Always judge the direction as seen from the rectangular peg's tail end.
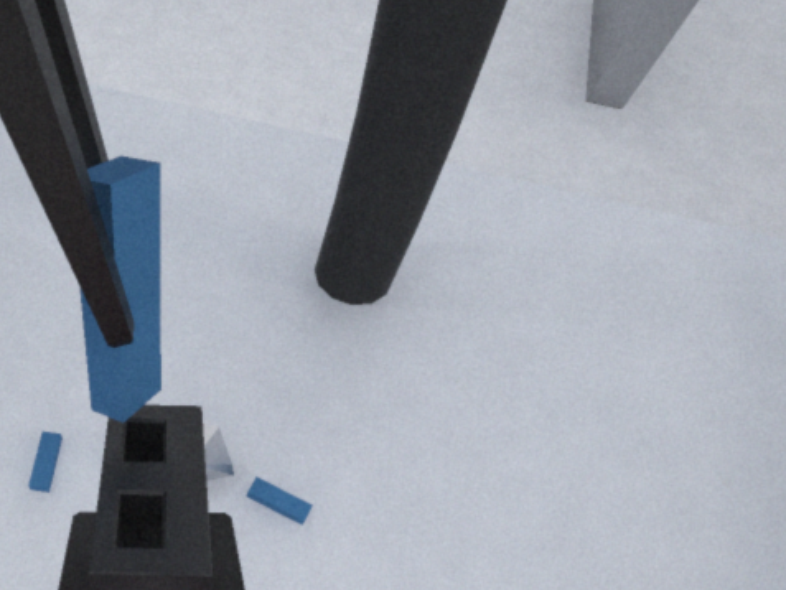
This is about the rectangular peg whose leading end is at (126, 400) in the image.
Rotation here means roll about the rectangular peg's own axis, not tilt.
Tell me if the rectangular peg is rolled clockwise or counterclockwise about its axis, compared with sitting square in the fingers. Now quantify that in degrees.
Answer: clockwise, 32 degrees
